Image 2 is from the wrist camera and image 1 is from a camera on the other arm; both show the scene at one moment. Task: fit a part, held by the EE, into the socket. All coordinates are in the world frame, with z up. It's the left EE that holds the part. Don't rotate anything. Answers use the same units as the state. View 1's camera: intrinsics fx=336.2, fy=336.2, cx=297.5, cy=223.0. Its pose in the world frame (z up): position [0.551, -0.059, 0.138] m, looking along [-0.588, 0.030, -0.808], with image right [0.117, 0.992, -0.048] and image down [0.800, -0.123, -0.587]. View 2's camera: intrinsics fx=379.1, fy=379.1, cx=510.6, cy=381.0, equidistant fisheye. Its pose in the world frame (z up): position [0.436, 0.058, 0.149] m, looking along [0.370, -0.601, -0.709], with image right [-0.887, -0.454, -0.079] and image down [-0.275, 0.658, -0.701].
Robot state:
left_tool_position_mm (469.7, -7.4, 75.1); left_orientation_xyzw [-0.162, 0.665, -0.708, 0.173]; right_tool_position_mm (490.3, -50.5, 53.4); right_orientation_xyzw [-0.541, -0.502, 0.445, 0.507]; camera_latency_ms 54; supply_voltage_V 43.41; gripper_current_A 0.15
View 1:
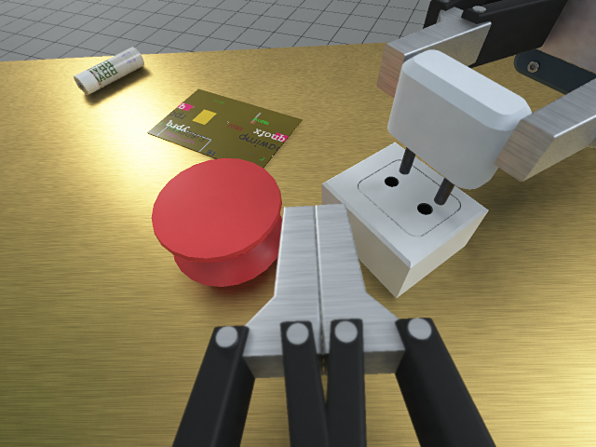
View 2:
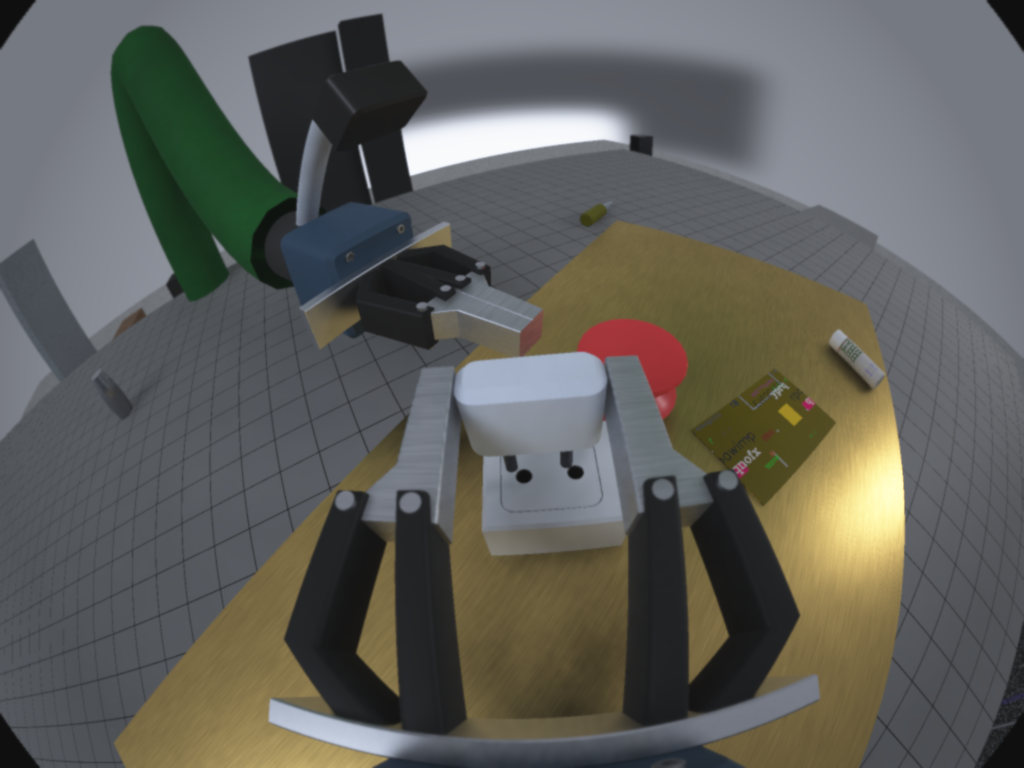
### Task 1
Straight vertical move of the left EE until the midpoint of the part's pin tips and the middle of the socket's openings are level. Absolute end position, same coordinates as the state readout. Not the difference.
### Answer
(469.7, -7.4, 67.0)
